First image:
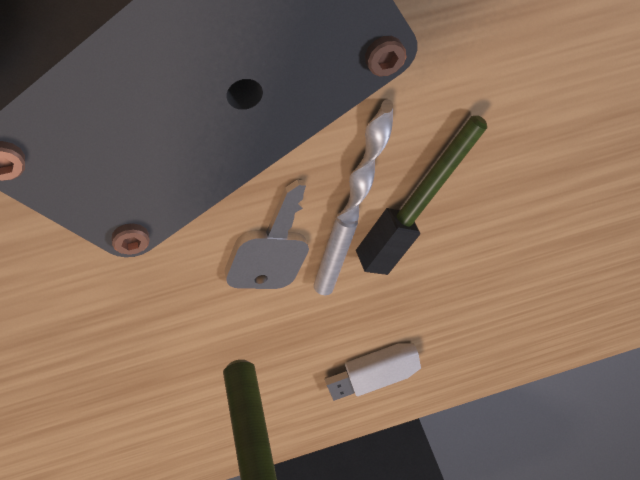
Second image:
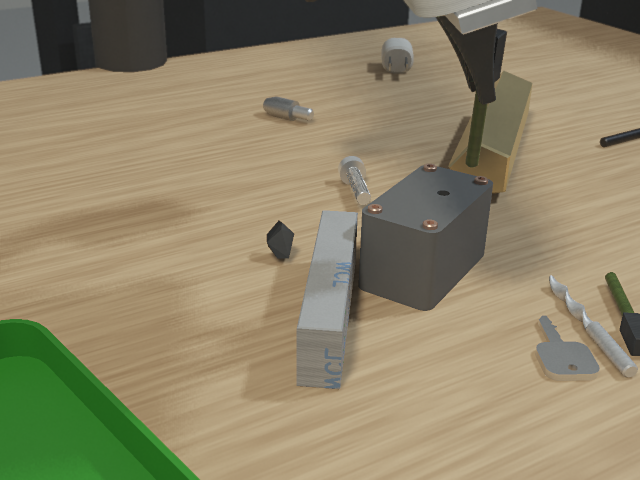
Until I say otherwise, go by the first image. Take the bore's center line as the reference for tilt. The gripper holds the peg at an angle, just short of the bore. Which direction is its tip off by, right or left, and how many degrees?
Right, 3 degrees
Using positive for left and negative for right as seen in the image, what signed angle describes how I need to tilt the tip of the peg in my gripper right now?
3°
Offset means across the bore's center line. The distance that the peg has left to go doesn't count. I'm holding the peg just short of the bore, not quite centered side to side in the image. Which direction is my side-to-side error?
Leftward.
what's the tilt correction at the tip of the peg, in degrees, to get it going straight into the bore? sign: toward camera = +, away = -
-6°
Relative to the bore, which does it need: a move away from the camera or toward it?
toward
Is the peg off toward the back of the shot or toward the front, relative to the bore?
Toward the back
